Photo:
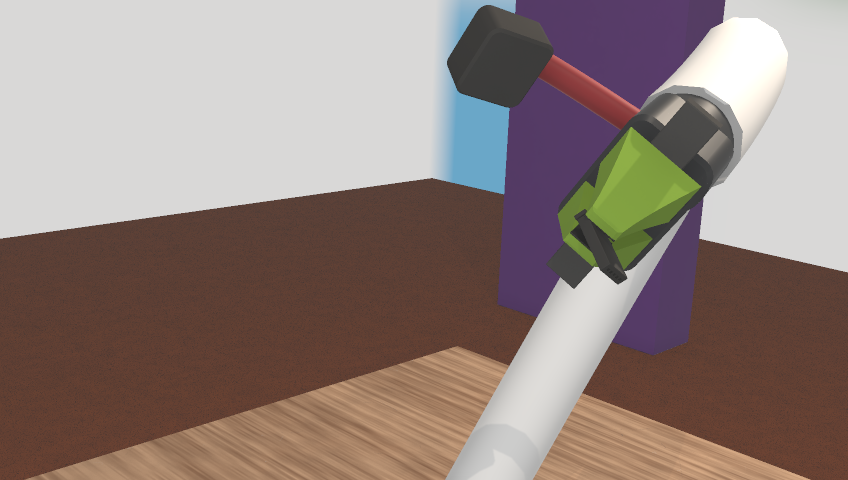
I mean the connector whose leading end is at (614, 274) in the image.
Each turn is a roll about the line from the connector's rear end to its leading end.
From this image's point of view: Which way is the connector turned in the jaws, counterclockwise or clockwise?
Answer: clockwise

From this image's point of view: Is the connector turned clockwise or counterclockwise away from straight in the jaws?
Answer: clockwise

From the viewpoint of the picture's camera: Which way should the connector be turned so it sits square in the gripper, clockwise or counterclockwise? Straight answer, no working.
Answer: counterclockwise
